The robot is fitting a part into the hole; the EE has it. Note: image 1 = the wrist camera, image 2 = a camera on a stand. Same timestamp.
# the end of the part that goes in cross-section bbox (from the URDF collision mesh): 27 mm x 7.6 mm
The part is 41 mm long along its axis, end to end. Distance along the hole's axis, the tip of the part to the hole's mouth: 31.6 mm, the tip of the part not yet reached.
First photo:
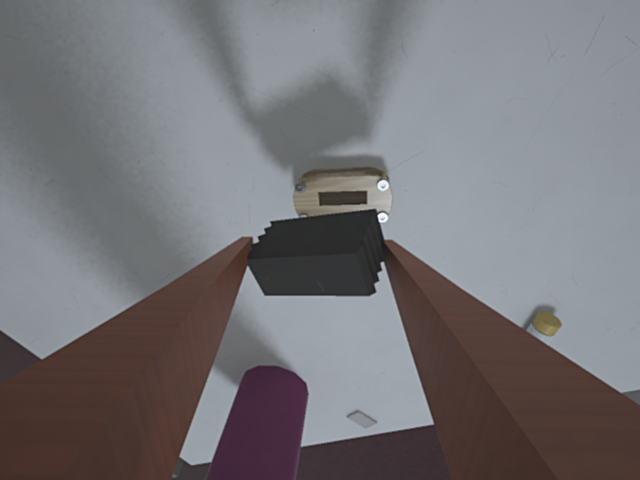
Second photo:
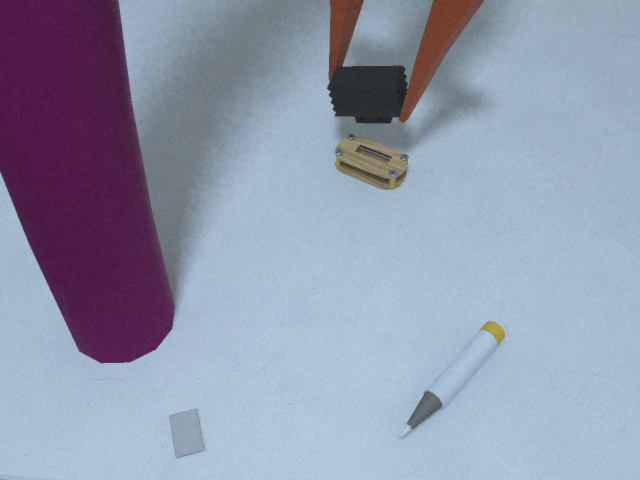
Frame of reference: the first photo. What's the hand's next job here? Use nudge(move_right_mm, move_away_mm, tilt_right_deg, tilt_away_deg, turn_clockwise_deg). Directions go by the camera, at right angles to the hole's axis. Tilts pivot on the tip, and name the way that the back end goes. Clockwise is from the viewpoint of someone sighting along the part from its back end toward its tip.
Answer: nudge(2.8, 1.8, 11, -7, 13)
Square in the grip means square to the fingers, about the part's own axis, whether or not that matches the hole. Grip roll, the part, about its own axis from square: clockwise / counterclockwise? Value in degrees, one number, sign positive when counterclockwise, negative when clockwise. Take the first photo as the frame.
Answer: 21
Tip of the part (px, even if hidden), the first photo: [334, 221]
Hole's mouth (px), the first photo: [342, 198]
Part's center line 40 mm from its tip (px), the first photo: [305, 275]
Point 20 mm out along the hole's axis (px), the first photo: [340, 214]
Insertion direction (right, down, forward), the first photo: [0.12, -0.53, 0.84]
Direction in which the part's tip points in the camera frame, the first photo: [0.32, -0.58, 0.74]
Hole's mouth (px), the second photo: [373, 154]
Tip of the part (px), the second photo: [374, 120]
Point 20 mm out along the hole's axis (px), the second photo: [375, 134]
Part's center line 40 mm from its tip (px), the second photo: [365, 76]
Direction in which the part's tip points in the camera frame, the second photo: [0.22, 0.65, 0.73]
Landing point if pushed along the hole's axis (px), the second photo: [372, 151]
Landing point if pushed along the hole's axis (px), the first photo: [338, 194]
